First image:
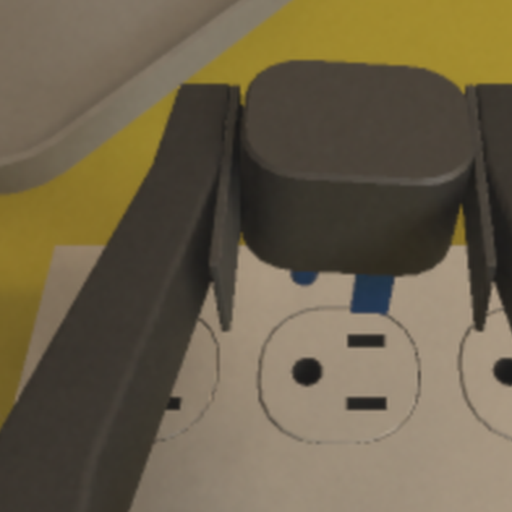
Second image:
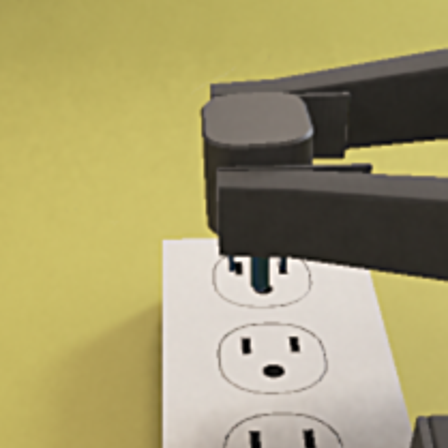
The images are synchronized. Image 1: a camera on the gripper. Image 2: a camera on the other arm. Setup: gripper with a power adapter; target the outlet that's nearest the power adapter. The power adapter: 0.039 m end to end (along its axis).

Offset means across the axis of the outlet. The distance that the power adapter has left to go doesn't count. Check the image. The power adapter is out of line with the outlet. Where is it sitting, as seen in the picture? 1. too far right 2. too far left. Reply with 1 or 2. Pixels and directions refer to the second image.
2
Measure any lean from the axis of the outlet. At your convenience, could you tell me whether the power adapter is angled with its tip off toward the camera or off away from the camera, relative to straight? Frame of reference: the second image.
Toward
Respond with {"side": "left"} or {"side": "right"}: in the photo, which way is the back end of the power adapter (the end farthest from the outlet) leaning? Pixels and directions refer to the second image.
{"side": "left"}
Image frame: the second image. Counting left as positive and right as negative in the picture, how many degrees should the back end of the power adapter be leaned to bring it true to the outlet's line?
-2°
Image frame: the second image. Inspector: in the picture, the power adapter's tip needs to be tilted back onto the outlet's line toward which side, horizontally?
Left
